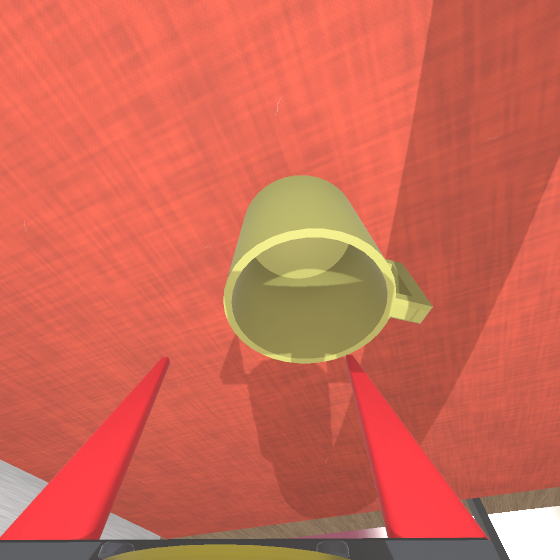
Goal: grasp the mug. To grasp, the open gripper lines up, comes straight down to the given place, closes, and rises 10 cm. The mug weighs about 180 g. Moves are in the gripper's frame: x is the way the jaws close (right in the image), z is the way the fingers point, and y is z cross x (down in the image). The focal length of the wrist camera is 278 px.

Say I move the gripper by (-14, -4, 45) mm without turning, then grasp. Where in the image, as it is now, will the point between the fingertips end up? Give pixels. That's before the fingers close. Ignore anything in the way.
(235, 280)

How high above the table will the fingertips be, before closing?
57 mm

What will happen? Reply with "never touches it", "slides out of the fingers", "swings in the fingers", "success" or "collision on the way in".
success

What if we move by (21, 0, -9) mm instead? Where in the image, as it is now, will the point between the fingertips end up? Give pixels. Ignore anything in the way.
(318, 379)

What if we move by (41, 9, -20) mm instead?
(382, 426)
